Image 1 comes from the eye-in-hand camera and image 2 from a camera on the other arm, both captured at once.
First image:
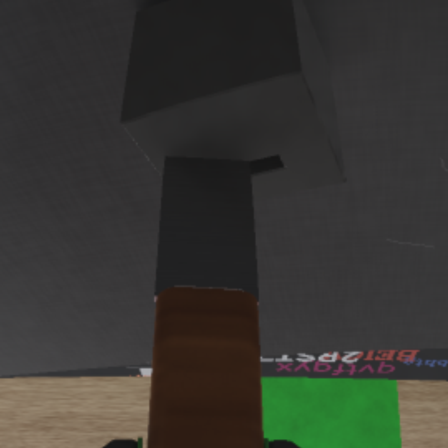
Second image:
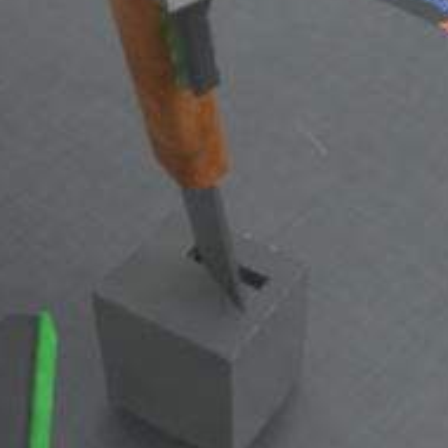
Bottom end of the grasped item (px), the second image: (224, 289)
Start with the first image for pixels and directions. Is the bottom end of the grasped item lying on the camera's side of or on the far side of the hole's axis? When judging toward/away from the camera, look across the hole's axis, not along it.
Camera's side
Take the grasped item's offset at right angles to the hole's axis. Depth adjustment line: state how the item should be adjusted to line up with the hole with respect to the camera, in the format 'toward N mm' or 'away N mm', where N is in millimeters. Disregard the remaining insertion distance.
away 5.2 mm
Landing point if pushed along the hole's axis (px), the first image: (207, 157)
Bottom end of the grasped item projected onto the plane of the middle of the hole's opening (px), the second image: (224, 291)
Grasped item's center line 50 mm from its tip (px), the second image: (189, 150)
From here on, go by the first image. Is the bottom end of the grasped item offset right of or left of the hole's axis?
Left
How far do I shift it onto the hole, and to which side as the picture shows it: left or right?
7.1 mm to the right
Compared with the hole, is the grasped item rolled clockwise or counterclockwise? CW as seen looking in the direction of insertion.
Clockwise
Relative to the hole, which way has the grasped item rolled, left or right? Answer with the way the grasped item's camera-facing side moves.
Right
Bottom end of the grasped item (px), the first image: (207, 159)
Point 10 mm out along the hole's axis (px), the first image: (236, 203)
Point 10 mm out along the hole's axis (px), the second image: (225, 239)
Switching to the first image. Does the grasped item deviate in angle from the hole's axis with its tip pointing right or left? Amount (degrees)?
Left, 1°
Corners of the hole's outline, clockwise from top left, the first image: (188, 177), (278, 155), (284, 168), (196, 189)
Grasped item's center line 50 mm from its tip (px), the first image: (206, 320)
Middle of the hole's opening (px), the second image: (225, 266)
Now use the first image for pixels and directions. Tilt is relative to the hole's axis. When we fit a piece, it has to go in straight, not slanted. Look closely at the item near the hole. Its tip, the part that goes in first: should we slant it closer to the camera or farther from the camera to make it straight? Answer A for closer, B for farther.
A
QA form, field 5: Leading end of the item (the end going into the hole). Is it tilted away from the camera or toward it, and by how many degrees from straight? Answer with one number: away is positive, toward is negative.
9°
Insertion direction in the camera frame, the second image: [0.01, 0.65, 0.76]
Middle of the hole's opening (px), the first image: (236, 172)
